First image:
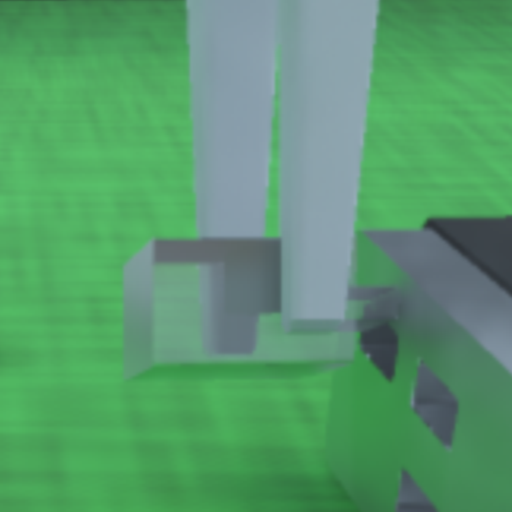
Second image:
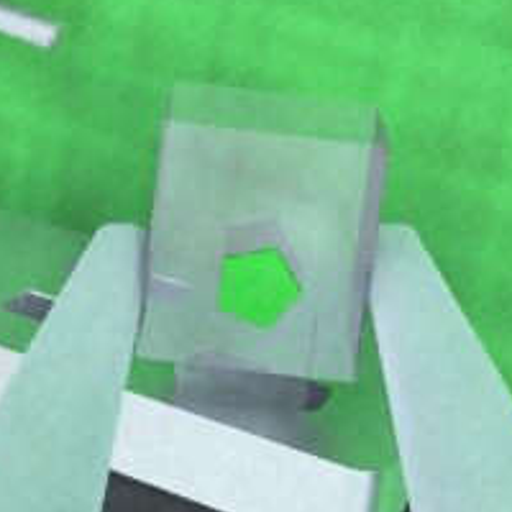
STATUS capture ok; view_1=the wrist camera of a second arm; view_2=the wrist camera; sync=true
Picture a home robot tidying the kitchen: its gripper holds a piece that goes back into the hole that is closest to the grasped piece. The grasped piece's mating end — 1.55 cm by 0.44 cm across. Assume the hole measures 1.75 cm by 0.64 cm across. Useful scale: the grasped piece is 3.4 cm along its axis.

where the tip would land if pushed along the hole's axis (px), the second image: (238, 394)
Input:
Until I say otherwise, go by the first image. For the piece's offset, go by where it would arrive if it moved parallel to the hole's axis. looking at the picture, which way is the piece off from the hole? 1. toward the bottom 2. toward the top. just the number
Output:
2
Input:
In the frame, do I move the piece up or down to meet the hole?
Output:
down
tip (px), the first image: (382, 309)
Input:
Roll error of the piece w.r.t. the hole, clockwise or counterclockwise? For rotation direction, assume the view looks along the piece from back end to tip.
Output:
counterclockwise
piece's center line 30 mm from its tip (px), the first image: (165, 313)
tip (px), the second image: (238, 393)
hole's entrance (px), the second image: (255, 378)
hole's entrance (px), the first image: (378, 342)
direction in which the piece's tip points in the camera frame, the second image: [-0.13, 0.98, 0.17]
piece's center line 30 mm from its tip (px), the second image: (272, 145)
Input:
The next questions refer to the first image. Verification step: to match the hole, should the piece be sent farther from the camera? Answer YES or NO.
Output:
YES
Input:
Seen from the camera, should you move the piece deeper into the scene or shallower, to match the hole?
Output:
Deeper
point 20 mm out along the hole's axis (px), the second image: (276, 219)
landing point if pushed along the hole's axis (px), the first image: (383, 309)
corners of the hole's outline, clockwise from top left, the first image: (364, 301), (399, 338), (392, 384), (358, 345)
